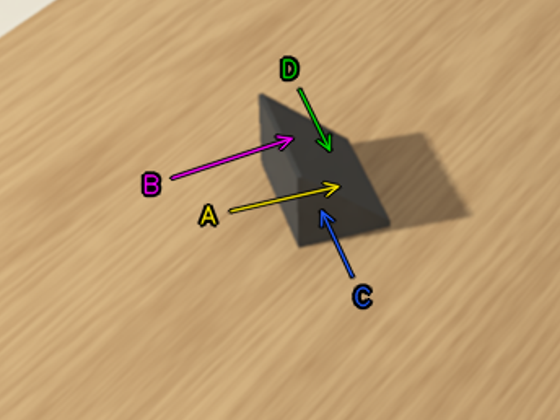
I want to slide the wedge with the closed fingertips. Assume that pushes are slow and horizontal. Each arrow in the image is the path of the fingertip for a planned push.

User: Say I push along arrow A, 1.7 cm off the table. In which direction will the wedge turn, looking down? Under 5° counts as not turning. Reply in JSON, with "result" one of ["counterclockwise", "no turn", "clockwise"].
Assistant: {"result": "counterclockwise"}

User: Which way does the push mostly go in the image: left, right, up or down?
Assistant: right

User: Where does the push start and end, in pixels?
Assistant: From [230, 211] to [338, 186]
